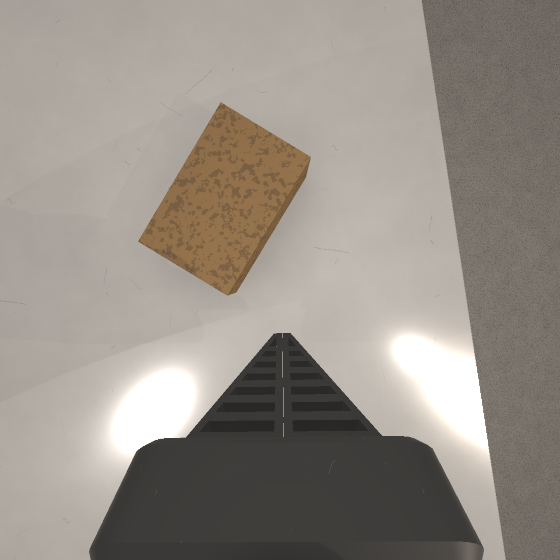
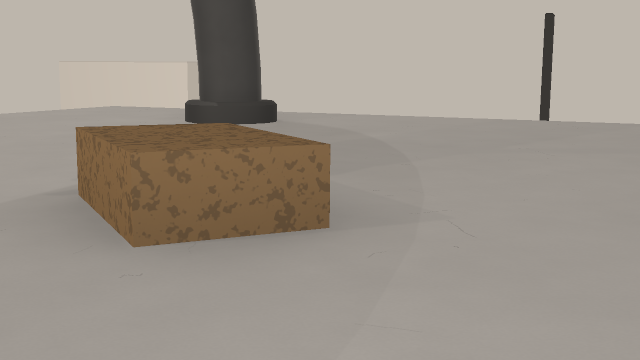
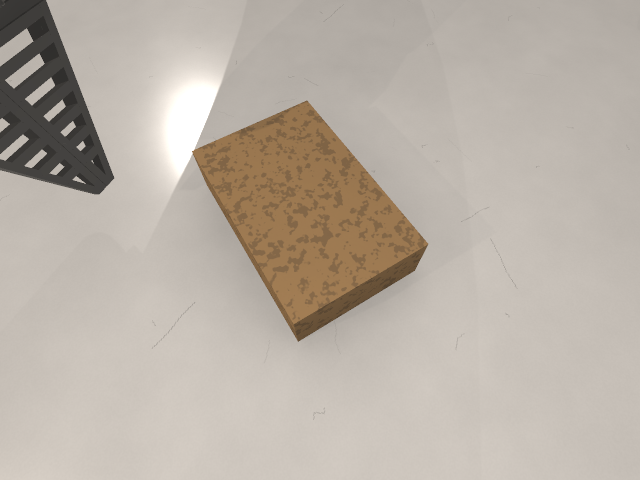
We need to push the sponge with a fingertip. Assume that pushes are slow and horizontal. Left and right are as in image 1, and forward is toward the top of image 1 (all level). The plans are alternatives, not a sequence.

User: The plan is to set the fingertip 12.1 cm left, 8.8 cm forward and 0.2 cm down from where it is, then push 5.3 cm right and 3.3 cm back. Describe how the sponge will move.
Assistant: It slides, and turns counterclockwise by about 25° (seen from above).

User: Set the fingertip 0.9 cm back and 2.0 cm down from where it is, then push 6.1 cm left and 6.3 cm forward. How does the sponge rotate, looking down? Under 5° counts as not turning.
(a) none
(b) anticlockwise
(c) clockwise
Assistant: c

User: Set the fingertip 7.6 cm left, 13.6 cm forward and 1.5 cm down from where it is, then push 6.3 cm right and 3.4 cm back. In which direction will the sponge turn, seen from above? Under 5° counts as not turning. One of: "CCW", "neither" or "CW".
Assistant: CW

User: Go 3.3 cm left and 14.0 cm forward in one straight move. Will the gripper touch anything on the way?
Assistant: Yes.

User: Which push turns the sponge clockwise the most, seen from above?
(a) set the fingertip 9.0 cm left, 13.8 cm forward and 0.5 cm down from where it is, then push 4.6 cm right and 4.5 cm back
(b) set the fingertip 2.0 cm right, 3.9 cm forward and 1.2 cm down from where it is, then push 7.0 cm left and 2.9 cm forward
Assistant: (b)

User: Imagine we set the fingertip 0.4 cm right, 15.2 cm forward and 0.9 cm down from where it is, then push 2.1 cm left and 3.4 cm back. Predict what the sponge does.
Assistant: It slides along with almost no turn.

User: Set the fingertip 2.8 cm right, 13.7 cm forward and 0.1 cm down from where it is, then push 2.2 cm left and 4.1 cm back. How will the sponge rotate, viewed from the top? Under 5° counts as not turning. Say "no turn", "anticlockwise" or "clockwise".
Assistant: clockwise

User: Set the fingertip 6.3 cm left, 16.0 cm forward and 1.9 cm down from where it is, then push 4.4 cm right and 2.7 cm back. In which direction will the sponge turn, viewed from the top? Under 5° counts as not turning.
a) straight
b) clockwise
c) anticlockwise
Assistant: b

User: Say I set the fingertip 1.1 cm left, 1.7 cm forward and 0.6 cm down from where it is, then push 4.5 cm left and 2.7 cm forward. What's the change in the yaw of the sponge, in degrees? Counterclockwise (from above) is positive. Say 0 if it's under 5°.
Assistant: -22
